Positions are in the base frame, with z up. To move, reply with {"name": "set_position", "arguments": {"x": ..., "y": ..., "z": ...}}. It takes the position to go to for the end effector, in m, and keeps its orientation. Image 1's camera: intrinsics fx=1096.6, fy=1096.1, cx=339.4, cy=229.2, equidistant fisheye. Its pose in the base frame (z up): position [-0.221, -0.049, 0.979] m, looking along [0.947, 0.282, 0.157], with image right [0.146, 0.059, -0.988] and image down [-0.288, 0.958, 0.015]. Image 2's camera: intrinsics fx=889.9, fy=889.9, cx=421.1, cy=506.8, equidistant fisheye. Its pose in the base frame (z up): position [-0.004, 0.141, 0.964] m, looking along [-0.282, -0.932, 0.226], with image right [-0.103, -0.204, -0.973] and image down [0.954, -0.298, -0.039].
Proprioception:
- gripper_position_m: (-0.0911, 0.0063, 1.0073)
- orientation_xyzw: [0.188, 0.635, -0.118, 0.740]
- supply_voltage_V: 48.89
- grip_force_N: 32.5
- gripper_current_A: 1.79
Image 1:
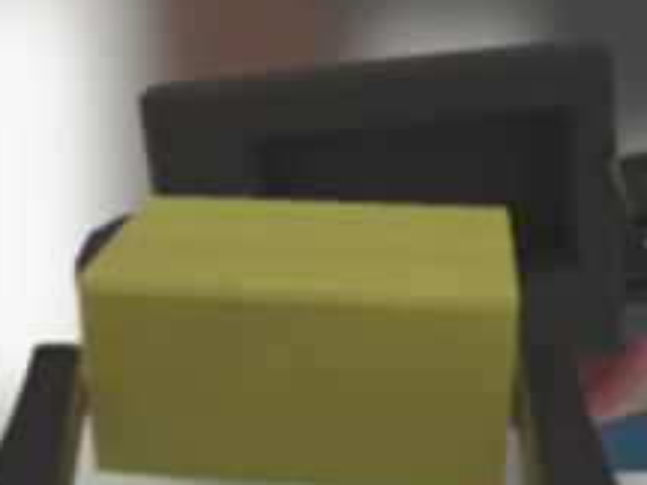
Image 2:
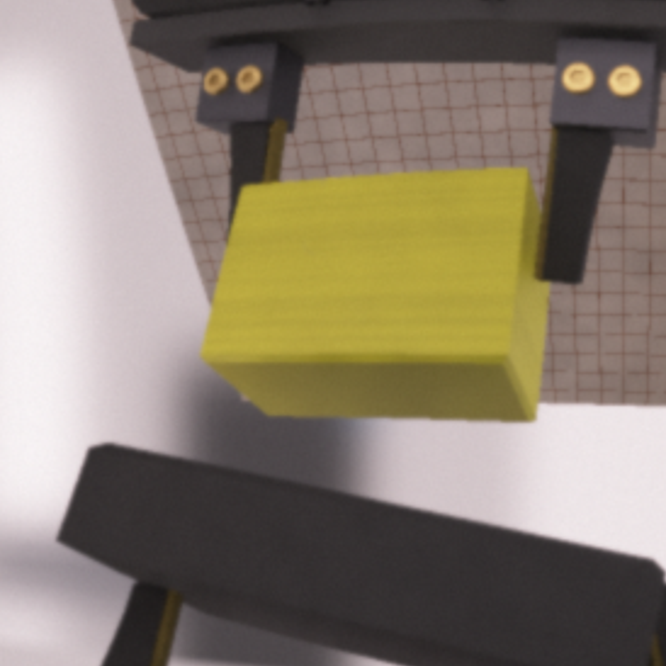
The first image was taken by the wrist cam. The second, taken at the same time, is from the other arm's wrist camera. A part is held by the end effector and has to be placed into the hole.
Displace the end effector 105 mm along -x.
{"name": "set_position", "arguments": {"x": -0.1961, "y": 0.0063, "z": 1.0073}}
